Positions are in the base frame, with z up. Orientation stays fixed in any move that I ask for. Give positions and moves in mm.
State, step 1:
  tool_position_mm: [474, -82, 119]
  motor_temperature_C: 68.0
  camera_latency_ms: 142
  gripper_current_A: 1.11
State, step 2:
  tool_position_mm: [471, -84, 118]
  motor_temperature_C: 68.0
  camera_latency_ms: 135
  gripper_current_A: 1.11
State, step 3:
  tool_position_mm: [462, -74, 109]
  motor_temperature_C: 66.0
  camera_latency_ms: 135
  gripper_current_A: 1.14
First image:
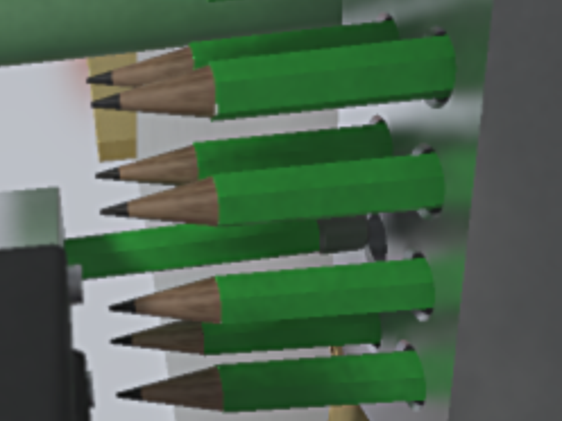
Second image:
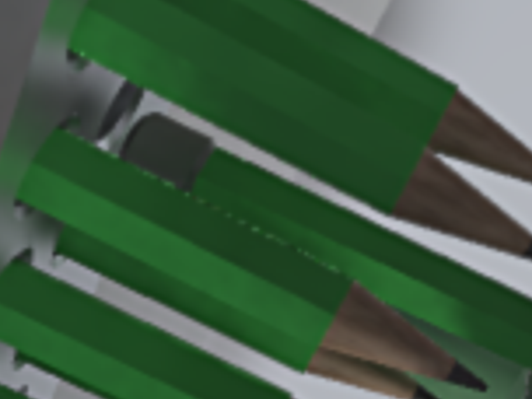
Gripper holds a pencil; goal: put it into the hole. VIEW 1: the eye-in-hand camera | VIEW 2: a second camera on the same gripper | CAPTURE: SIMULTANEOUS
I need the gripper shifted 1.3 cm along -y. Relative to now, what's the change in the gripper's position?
[0, -13, 0]
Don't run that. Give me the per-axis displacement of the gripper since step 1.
[-12, 8, -10]
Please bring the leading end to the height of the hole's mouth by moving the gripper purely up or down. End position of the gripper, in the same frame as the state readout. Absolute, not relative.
[462, -74, 107]
